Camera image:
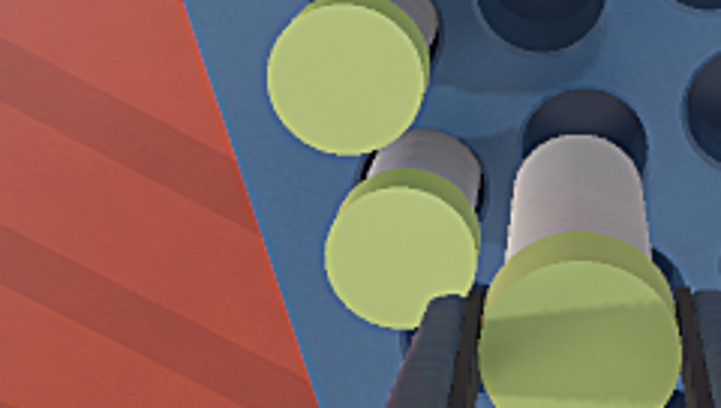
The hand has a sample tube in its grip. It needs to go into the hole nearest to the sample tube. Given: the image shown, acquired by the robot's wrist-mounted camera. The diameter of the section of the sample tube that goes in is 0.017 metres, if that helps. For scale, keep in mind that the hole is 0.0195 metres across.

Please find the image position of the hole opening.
(584, 151)

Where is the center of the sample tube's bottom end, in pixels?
(578, 192)

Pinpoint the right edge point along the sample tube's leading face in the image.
(635, 191)

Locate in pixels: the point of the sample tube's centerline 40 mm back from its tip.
(579, 326)

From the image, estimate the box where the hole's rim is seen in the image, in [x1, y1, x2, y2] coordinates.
[521, 90, 648, 210]

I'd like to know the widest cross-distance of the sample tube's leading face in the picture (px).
115 px

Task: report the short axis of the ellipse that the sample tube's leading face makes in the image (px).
107 px

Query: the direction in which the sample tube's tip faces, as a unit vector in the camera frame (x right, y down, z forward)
[0.00, -0.24, 0.97]

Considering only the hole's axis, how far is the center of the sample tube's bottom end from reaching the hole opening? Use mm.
26.1 mm

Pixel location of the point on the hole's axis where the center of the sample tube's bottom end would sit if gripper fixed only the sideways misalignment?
(586, 213)

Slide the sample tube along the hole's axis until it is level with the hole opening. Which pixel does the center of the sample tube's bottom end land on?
(577, 132)

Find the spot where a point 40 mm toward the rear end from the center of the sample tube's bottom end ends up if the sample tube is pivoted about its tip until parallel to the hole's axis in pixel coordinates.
(579, 326)

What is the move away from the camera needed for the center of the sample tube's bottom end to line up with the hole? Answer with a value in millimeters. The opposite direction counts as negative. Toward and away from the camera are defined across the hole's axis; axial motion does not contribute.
3.0
